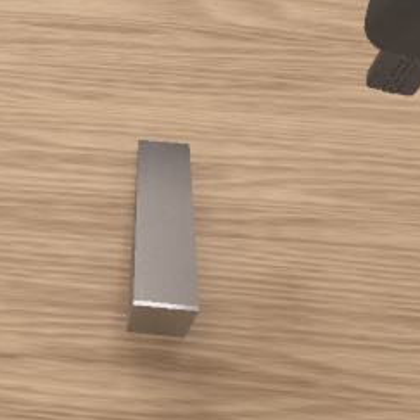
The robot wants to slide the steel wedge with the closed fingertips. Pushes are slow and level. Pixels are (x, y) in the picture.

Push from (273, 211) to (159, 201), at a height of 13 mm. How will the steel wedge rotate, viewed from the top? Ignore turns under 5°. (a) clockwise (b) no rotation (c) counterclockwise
c
